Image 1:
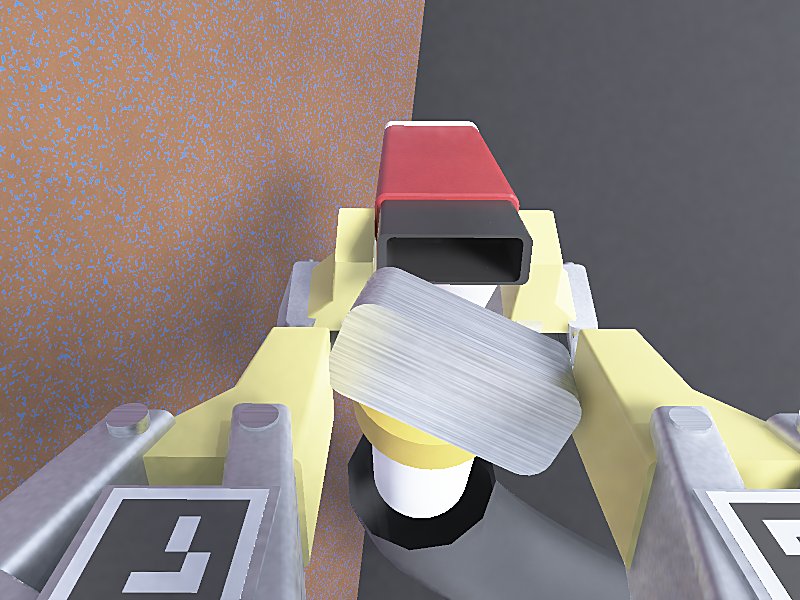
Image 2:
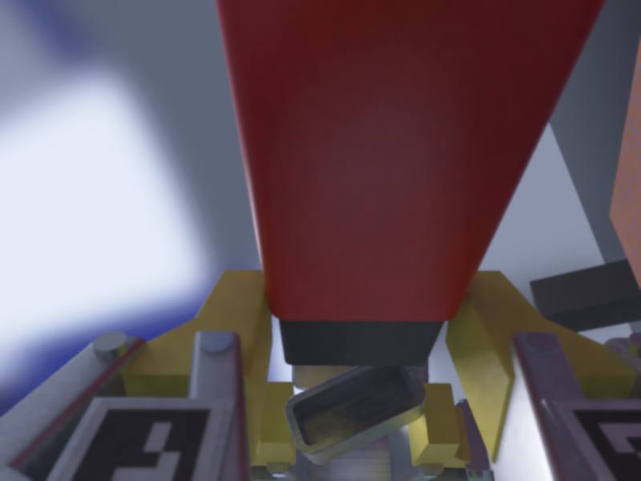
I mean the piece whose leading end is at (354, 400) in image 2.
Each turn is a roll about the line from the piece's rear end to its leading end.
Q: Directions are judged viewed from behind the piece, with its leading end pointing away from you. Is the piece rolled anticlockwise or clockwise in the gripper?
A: clockwise
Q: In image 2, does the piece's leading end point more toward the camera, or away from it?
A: toward
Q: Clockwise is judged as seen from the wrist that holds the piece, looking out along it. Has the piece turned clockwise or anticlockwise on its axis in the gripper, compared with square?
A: clockwise
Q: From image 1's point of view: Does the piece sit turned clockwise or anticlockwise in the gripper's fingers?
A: clockwise
